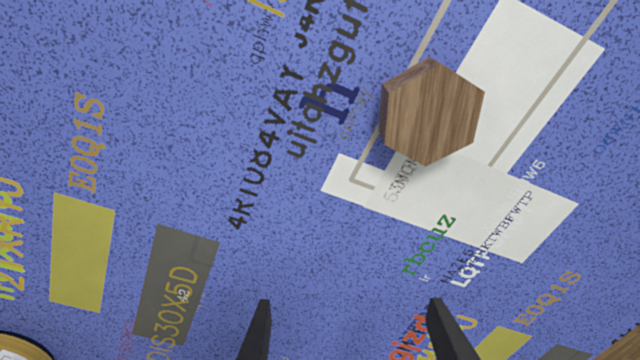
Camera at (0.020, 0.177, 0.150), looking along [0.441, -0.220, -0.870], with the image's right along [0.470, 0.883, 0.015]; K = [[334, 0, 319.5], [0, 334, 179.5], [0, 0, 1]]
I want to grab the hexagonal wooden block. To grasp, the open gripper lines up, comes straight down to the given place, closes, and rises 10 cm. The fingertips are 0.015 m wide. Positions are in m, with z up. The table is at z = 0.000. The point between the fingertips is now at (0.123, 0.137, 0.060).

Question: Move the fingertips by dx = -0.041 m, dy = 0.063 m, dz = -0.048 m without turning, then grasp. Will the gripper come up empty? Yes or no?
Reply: No

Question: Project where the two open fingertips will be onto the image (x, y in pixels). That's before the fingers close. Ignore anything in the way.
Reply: (357, 110) and (502, 110)

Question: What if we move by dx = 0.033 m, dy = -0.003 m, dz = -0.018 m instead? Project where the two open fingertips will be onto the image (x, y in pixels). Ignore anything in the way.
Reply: (305, 320) and (431, 319)
